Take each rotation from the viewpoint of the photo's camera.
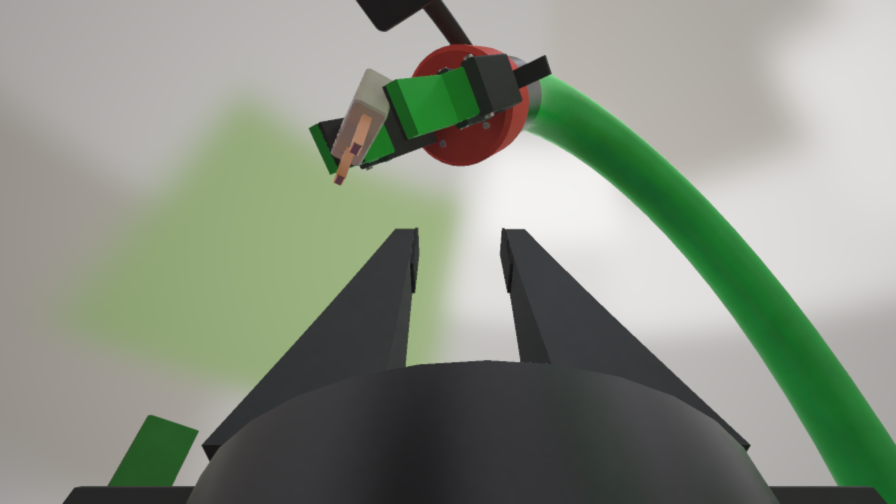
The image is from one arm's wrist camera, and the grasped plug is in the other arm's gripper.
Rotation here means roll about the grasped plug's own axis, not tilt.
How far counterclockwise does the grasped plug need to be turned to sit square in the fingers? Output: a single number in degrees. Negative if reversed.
-27
